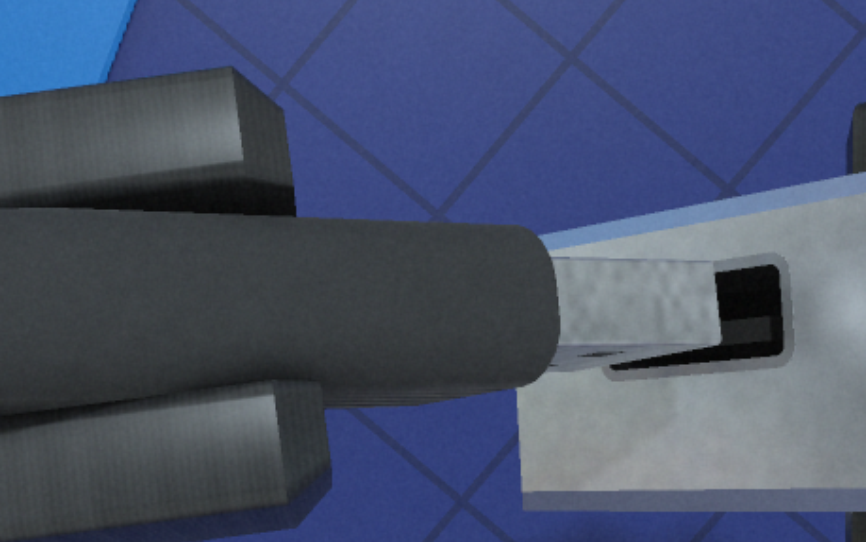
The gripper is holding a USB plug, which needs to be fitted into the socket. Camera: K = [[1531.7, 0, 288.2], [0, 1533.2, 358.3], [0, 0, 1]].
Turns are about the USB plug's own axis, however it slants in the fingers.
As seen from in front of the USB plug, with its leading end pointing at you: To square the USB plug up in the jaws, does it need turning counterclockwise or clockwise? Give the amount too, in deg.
clockwise, 5°
